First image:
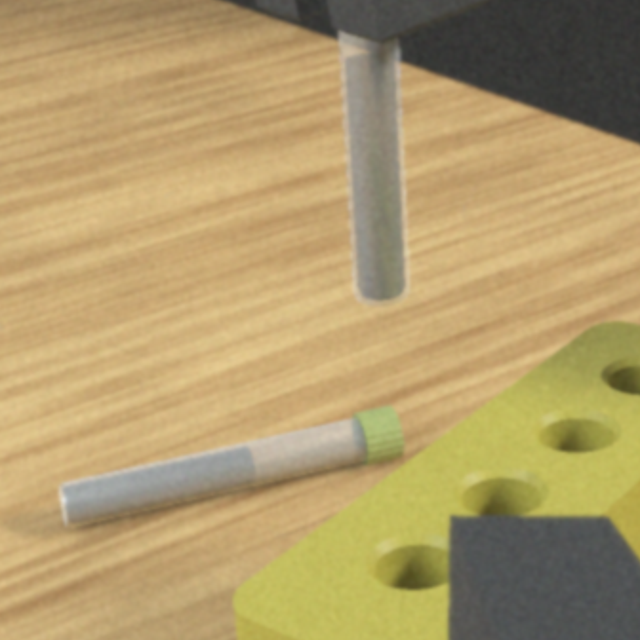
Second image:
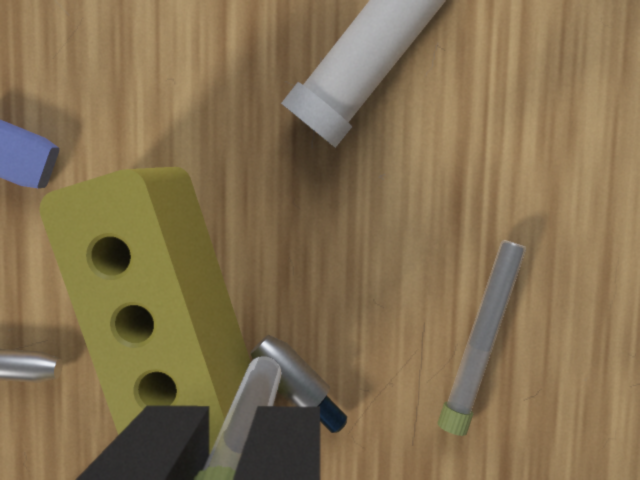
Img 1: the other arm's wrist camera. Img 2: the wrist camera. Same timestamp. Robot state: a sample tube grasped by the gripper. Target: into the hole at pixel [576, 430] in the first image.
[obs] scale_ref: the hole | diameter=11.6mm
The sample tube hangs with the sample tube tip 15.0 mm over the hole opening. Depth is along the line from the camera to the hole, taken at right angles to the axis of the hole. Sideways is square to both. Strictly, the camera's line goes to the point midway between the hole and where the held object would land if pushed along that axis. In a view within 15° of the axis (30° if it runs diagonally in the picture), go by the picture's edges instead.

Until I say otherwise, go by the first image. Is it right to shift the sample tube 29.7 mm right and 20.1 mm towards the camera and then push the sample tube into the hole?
Yes. It's already straight, so go ahead.
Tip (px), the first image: (382, 296)
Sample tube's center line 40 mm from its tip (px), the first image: (369, 65)
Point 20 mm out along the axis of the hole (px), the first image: (572, 313)
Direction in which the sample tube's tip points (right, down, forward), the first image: [0.06, 0.95, 0.30]
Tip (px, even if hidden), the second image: (264, 371)
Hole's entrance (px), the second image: (156, 391)
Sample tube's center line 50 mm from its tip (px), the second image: (234, 455)
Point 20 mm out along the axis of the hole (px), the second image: (136, 417)
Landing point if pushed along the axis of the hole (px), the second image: (270, 355)
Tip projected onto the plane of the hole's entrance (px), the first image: (388, 377)
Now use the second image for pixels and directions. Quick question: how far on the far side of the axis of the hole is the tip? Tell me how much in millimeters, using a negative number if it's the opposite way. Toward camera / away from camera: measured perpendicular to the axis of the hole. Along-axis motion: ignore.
-27.0
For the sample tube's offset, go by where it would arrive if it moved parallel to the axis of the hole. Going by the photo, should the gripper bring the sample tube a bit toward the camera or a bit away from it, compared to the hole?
A bit away from the camera, 27.0 mm.
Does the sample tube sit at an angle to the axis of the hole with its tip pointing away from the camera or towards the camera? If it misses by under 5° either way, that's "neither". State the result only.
neither
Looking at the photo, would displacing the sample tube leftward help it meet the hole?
Yes
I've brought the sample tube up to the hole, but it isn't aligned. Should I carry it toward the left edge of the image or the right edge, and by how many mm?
The left edge, 23.7 mm
